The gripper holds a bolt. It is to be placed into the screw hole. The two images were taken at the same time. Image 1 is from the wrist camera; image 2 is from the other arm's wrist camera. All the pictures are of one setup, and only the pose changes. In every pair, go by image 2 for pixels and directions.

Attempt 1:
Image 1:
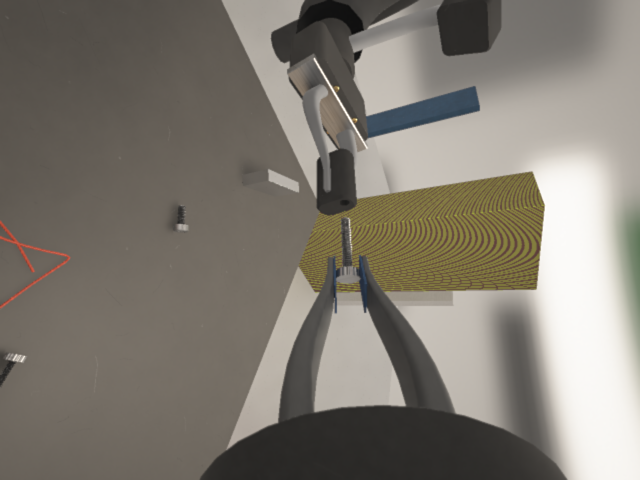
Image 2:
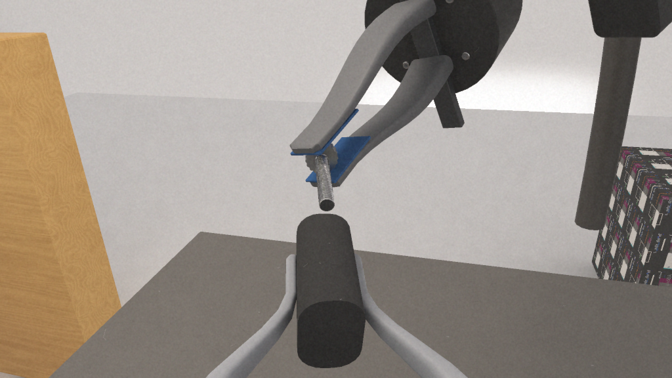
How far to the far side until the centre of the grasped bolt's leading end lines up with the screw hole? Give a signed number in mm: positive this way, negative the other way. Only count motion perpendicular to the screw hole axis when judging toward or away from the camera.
0.0
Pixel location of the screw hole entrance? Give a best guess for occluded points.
x=329, y=226
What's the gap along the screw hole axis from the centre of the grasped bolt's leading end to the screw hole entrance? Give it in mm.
13.2 mm

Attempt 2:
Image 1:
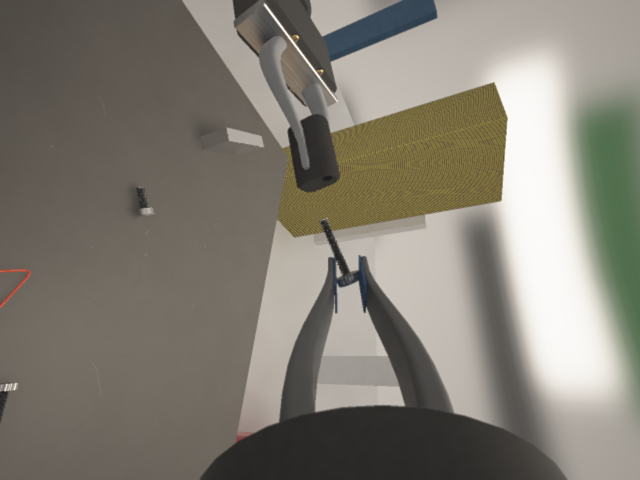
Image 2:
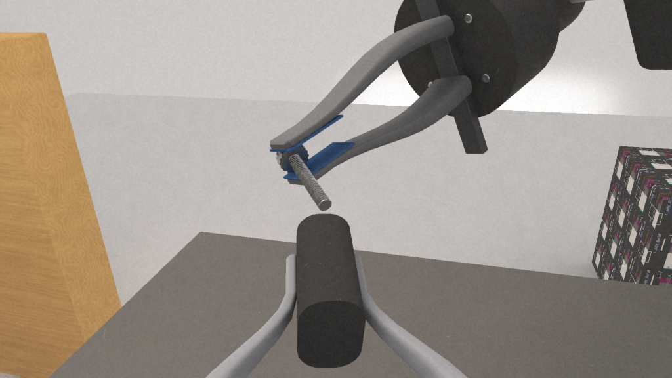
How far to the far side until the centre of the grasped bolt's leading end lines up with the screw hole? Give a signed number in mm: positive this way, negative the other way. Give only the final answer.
-7.7
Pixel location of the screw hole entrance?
x=329, y=226
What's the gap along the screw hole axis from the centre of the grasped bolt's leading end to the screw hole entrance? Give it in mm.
24.4 mm

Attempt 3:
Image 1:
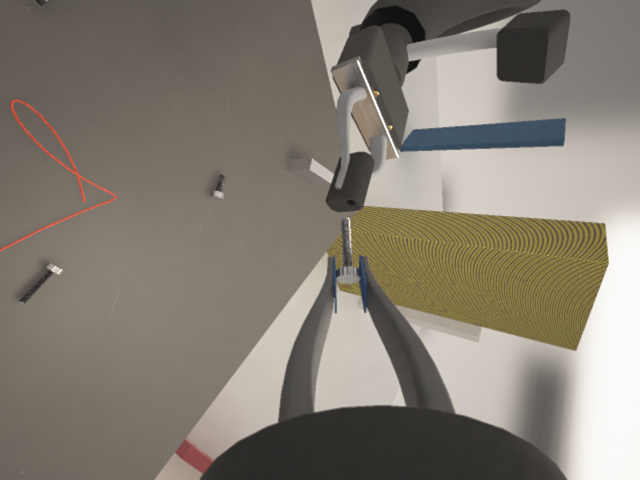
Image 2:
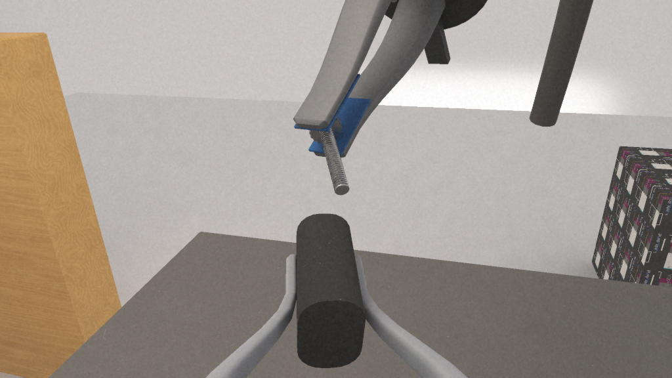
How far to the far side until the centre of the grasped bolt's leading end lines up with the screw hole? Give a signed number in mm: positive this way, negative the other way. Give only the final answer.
2.2
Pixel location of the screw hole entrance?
x=329, y=226
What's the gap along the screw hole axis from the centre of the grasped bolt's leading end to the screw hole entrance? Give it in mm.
18.5 mm

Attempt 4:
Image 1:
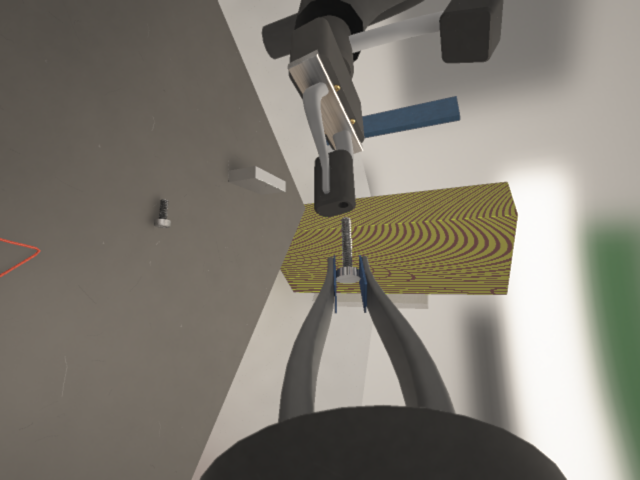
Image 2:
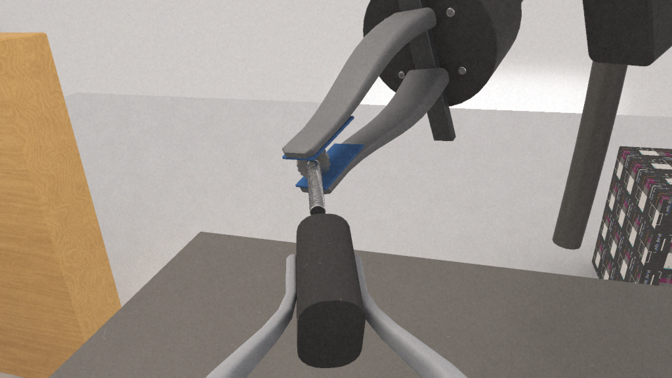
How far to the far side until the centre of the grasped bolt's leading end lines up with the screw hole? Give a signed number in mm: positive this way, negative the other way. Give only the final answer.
0.3
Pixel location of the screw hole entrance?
x=329, y=226
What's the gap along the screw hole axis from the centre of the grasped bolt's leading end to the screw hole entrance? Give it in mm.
8.9 mm

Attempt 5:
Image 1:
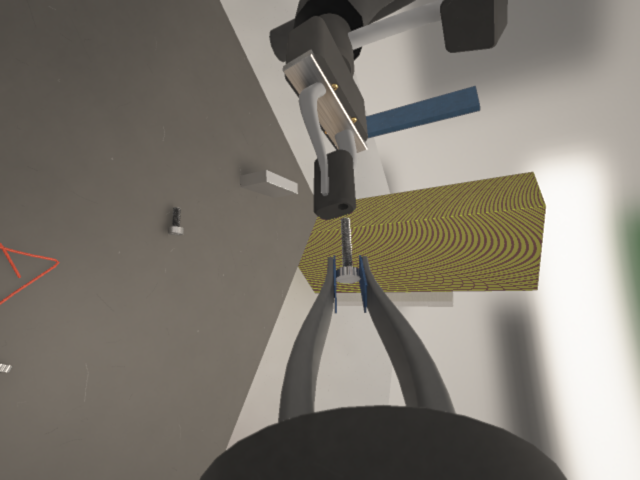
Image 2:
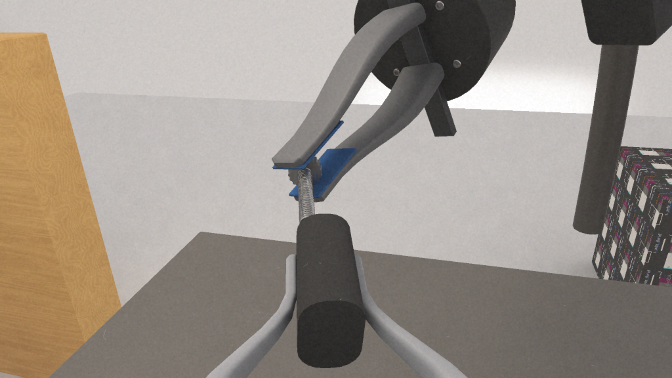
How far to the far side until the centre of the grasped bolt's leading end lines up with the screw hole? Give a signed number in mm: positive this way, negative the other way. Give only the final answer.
-1.4
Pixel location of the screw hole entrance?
x=329, y=226
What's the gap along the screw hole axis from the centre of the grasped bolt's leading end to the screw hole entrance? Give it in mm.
4.8 mm

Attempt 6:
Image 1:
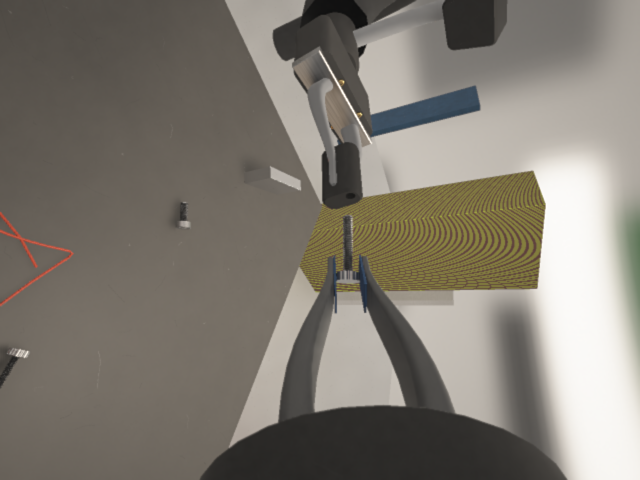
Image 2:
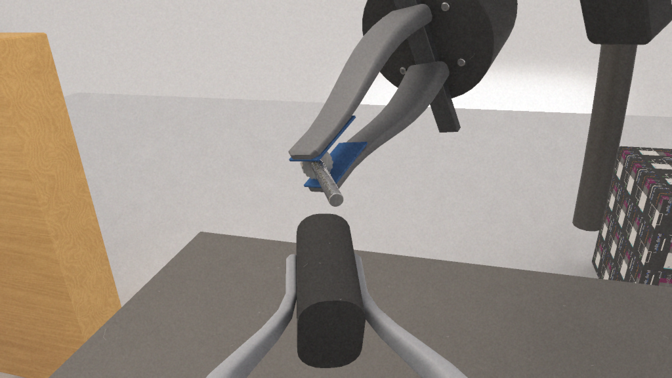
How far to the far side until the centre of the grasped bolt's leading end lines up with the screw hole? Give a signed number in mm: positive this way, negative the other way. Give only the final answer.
-1.5
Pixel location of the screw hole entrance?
x=329, y=226
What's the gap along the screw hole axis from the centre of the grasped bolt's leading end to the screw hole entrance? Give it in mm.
18.0 mm
